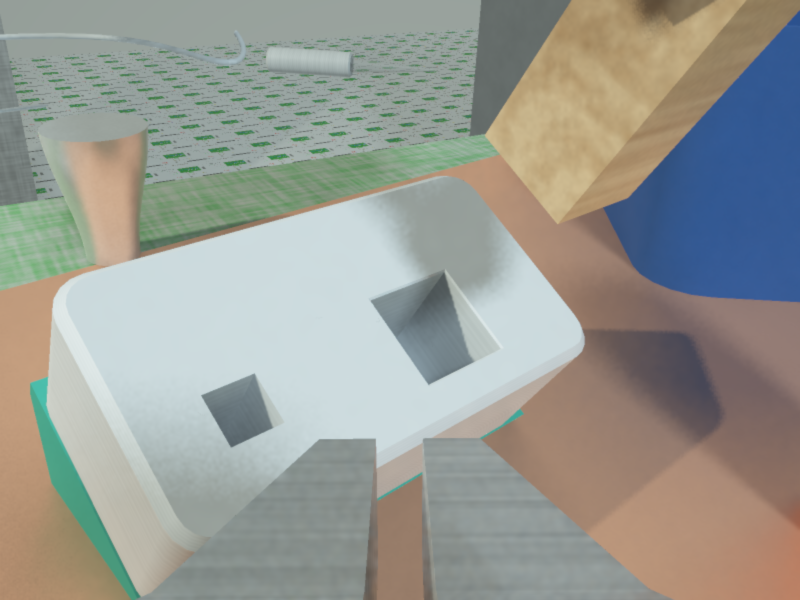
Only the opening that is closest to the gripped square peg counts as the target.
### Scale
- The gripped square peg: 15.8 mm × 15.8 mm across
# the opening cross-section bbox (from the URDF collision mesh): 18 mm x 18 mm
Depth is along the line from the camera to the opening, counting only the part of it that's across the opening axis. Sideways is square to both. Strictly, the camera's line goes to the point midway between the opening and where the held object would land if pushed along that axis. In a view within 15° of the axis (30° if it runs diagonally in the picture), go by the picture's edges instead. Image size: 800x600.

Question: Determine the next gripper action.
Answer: It's lined up and straight, so guide it straight in.
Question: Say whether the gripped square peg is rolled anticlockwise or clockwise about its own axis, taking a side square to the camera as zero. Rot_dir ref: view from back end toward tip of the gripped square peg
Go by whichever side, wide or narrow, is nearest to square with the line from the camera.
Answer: clockwise
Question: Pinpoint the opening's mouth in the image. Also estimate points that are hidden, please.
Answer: [437, 324]
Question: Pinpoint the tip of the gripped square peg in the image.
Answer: [557, 167]
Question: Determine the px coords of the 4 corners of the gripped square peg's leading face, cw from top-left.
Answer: [484, 135], [558, 118], [627, 197], [557, 224]
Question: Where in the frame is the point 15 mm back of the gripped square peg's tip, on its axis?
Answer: [623, 82]
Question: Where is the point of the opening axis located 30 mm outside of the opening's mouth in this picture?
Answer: [521, 215]
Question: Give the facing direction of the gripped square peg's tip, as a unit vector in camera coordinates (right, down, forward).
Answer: [-0.38, 0.56, 0.74]
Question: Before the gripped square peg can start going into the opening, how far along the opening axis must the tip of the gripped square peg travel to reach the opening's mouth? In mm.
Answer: 40.4 mm
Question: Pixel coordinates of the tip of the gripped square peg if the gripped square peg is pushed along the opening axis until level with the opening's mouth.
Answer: [436, 325]
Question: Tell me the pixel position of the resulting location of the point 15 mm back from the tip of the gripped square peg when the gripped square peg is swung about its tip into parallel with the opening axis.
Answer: [623, 82]
